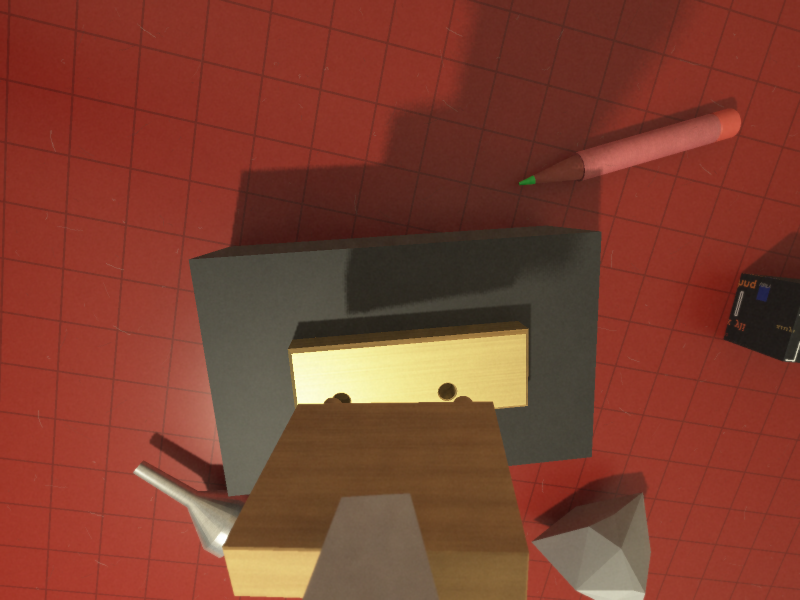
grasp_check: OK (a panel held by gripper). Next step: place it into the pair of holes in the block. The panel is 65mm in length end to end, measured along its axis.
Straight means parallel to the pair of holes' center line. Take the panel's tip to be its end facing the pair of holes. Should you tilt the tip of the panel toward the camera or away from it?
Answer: away

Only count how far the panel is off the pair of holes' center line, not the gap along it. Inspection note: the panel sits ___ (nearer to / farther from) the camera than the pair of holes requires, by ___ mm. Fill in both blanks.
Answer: Nearer to, 12 mm

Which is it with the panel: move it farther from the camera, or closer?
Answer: Move it farther from the camera, 12 mm.

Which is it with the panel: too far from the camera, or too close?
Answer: Too close to the camera, 12 mm.

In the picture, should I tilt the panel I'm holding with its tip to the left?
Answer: Yes

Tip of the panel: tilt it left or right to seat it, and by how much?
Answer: Left by 10°

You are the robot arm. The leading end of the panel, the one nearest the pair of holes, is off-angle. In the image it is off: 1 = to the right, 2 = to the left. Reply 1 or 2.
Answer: 1
